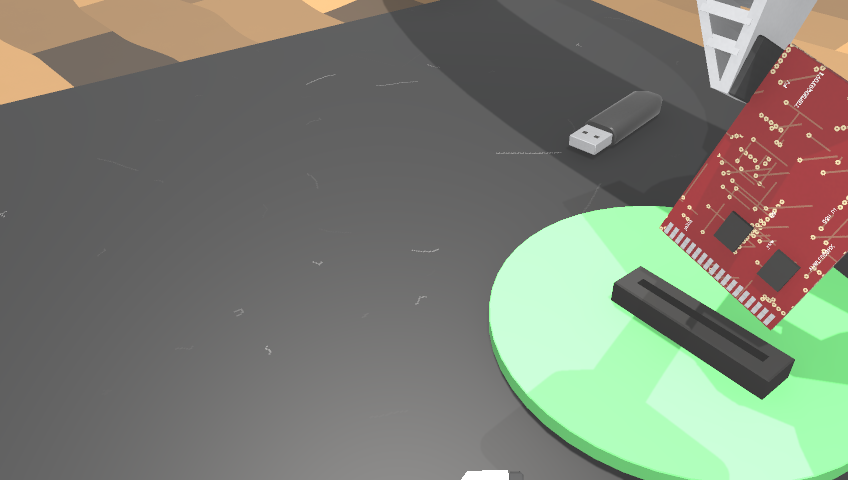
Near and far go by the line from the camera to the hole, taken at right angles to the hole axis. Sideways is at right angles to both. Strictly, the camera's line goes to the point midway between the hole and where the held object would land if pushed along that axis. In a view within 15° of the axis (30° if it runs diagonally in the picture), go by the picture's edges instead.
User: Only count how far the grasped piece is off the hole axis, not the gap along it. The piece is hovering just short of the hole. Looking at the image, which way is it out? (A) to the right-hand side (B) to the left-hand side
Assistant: A
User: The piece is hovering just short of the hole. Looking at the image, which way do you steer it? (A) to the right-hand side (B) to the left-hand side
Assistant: B
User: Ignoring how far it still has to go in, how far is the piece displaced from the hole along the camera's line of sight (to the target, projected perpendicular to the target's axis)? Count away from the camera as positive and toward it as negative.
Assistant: +3.1 mm
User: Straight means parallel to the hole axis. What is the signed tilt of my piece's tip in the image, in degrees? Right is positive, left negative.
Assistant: -19.2°
